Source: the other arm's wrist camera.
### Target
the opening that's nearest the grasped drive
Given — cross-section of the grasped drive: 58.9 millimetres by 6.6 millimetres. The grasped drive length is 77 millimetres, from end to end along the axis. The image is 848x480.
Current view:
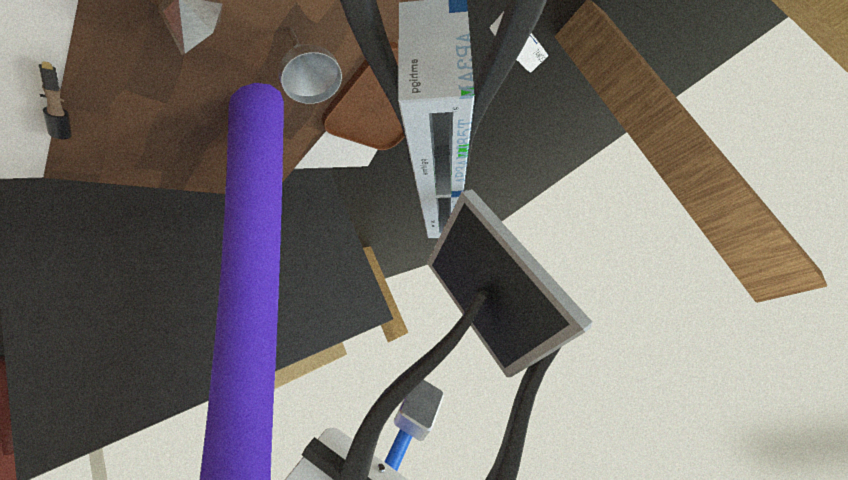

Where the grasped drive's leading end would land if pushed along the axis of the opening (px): [444, 209]
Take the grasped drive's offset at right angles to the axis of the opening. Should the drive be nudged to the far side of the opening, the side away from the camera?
Yes
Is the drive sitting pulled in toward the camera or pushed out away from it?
Pulled in toward the camera, 14.5 mm.
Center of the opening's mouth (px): [444, 218]
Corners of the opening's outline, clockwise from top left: [436, 197], [451, 197], [450, 233], [439, 233]
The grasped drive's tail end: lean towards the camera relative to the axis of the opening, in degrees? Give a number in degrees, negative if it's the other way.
+11
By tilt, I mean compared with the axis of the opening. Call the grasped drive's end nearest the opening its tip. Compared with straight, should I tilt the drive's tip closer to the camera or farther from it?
Closer to the camera.
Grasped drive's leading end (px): [445, 229]
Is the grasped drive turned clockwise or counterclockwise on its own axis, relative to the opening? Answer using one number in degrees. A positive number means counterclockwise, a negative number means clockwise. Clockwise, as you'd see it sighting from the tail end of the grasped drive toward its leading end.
-27
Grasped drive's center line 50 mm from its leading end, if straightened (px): [449, 324]
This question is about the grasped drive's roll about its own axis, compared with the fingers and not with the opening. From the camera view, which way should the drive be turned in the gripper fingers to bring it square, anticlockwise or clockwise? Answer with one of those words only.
anticlockwise
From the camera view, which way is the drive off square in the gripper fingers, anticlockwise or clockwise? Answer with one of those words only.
clockwise
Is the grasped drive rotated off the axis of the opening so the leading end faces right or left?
Left
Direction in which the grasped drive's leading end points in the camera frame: [-0.53, -0.73, 0.43]
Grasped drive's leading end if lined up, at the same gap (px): [445, 237]
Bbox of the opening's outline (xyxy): [436, 197, 451, 233]
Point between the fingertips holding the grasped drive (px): [521, 310]
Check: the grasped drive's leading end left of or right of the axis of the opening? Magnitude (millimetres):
Right, 0.5 mm
